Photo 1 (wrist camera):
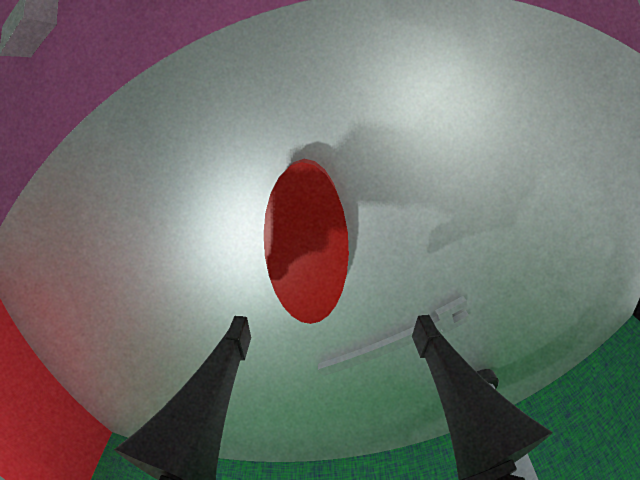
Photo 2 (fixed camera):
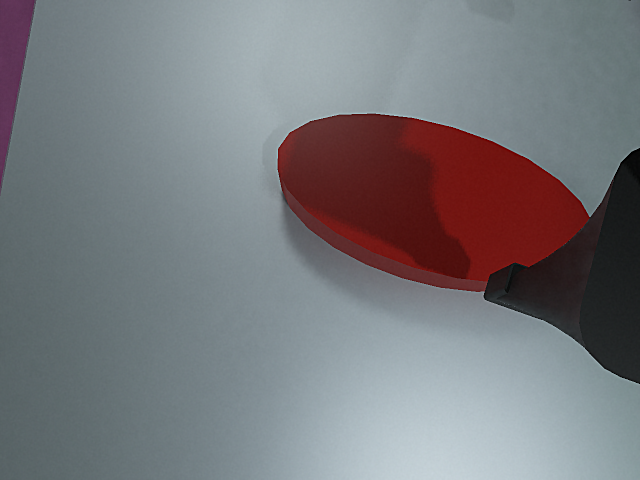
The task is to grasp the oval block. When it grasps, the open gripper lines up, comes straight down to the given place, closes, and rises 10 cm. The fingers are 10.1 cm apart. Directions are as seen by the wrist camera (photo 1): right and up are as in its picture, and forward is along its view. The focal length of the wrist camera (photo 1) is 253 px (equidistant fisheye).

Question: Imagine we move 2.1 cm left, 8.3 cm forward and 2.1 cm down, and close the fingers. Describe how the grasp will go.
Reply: The fingers miss it, and close on air.
